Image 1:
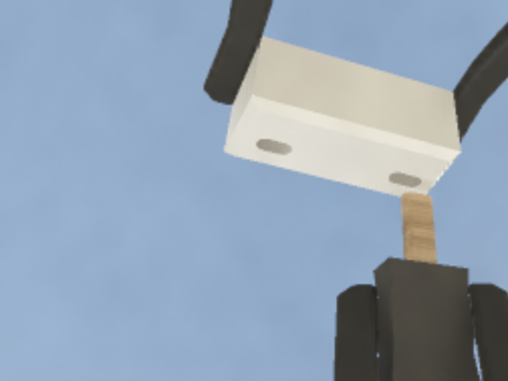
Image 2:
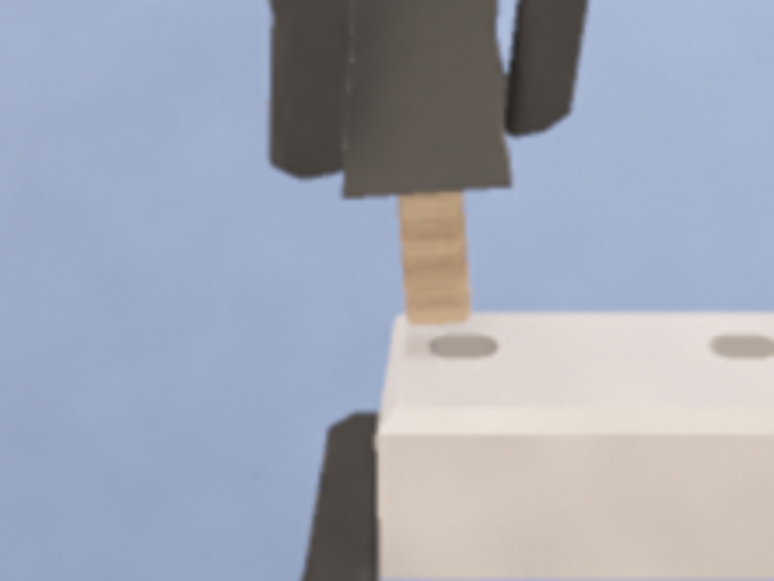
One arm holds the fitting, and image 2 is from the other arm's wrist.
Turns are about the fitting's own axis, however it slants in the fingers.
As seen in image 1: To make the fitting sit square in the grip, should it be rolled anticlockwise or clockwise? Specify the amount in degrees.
23 degrees anticlockwise

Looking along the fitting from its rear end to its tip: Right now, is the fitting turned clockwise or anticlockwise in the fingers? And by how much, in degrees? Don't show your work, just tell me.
23 degrees clockwise

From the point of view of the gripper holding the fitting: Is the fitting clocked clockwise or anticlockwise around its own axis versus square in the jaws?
clockwise

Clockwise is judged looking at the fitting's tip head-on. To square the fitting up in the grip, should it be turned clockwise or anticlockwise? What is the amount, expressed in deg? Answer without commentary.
23 degrees clockwise

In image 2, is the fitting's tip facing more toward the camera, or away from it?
away
